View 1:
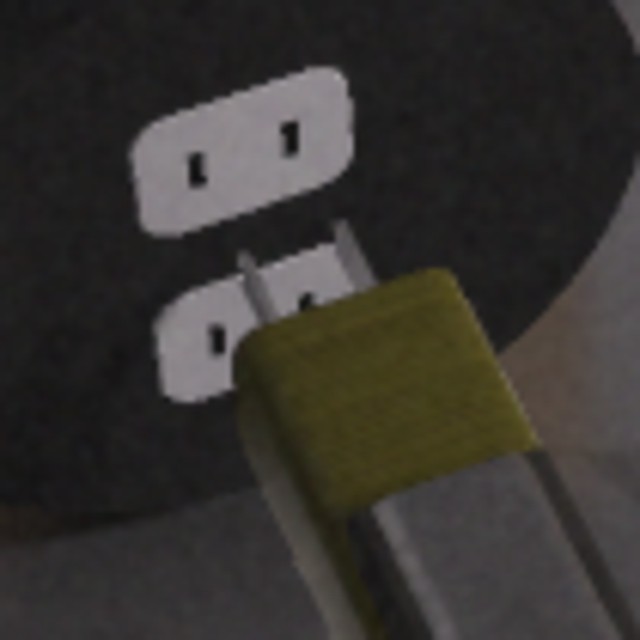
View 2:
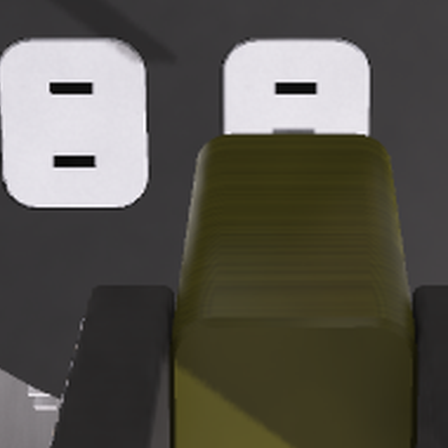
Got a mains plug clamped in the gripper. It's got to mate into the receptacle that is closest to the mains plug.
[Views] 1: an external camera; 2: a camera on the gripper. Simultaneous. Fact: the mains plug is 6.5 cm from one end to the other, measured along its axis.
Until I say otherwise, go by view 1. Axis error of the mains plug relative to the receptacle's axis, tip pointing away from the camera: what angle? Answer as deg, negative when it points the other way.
0.0
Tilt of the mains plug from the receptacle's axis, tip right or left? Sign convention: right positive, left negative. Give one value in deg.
0.1
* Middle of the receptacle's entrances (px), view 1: x=243, y=154
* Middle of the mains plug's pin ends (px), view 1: x=291, y=251
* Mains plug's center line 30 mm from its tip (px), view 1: x=380, y=429
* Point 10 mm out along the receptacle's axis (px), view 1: x=272, y=211
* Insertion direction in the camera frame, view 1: [-0.41, -0.75, 0.52]
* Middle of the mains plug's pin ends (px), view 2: x=293, y=171
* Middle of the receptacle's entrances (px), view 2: x=295, y=125
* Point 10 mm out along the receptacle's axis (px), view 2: x=295, y=152
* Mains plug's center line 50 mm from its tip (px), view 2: x=293, y=362
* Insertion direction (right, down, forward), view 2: [-0.01, -0.24, 0.97]
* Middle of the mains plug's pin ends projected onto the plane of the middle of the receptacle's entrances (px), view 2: x=293, y=125
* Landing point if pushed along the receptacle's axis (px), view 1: x=243, y=156
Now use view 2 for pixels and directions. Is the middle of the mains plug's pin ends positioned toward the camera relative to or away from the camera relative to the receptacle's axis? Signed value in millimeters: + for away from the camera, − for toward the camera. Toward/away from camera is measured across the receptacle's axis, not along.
0
